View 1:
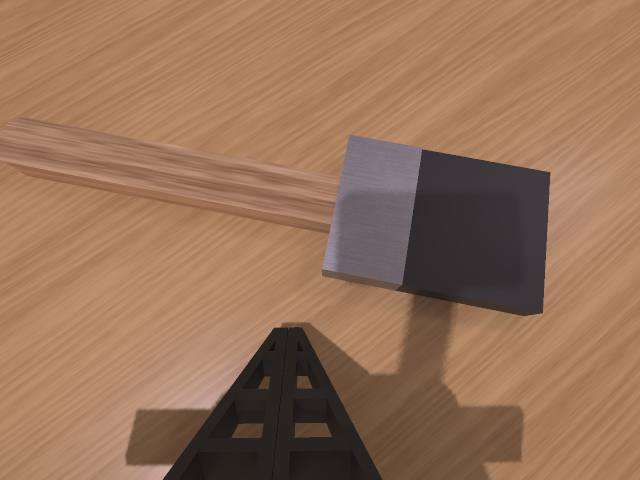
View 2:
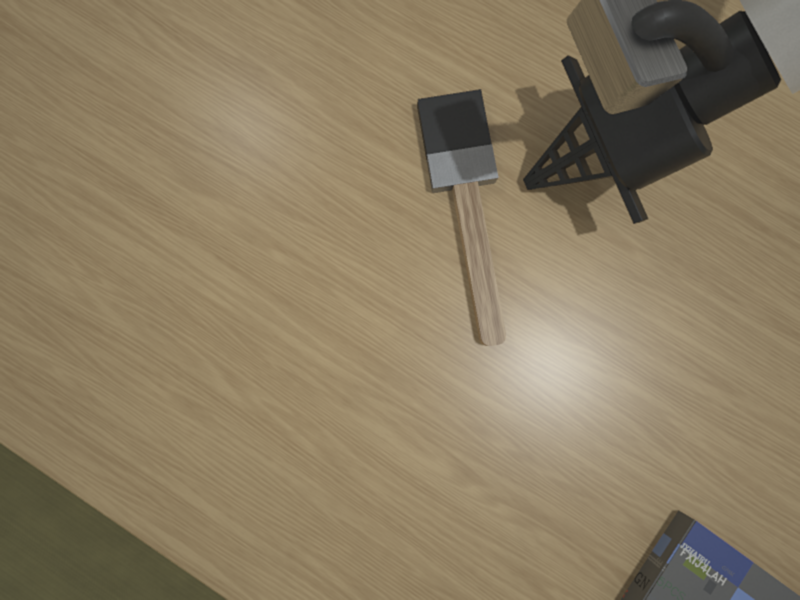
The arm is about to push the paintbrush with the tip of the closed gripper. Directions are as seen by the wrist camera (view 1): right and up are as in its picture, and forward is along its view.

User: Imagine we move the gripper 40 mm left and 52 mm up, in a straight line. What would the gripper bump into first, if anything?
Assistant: Nothing
